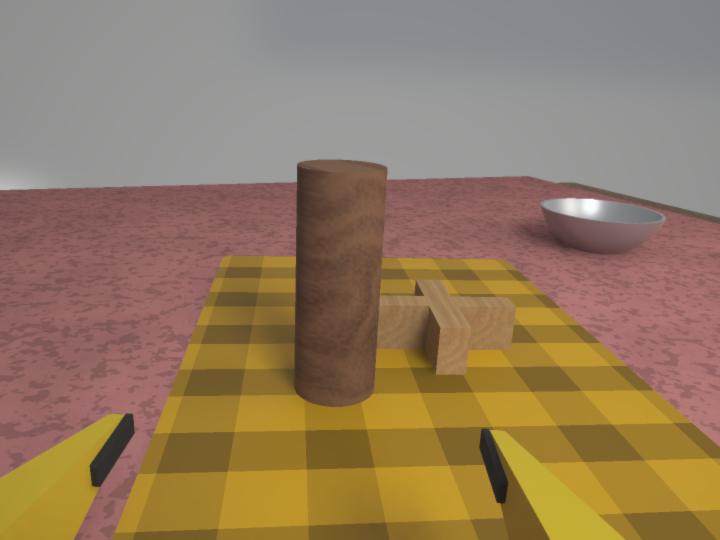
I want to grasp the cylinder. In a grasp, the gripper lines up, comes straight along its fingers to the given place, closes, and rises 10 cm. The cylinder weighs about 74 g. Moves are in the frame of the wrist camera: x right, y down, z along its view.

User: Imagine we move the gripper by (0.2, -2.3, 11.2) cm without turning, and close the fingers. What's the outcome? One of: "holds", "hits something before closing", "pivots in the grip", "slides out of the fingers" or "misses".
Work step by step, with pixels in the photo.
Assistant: Open fingertips: (233, 308) and (433, 316)
Their height above the table: 4.0 cm
Way in: clear.
The fingers overlap it by 1.5 cm from their tips.
Width at the pads: 3.6 cm
Once gripped, the pads press on it about 15° from head-on.
Weight: about 74 g
Center of mass: (338, 282)
The pads can hold that.
Answer: holds
